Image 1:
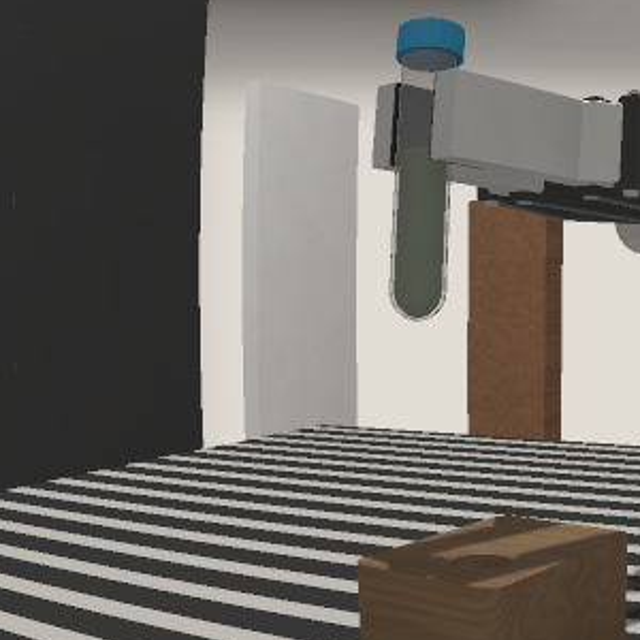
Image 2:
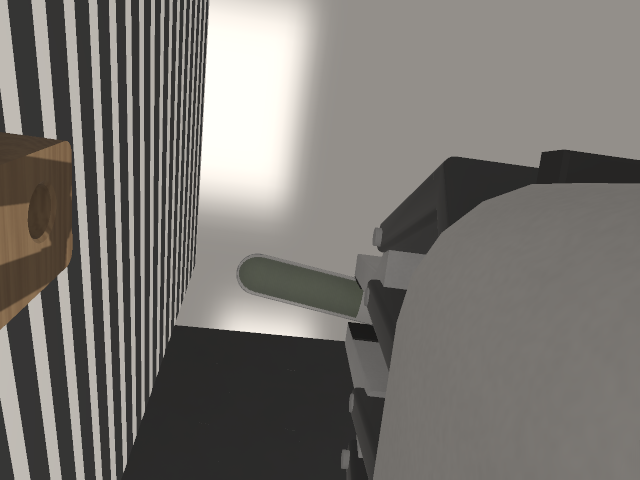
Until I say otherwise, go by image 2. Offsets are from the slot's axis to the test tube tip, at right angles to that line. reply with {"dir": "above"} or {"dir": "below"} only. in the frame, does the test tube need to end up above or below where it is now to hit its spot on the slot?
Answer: {"dir": "above"}
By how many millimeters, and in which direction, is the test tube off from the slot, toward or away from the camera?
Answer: 12.2 mm away from the camera
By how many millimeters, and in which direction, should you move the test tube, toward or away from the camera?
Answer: 12.2 mm toward the camera
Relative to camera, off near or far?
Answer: Far
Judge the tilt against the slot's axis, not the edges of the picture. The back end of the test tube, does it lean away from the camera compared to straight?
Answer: No
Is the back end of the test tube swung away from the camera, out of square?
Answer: No
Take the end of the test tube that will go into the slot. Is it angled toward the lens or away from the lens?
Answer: Away from the lens
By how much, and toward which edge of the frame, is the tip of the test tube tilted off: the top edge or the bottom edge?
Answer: 7.8° toward the top edge
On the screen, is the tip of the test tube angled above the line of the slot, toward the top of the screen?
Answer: Yes
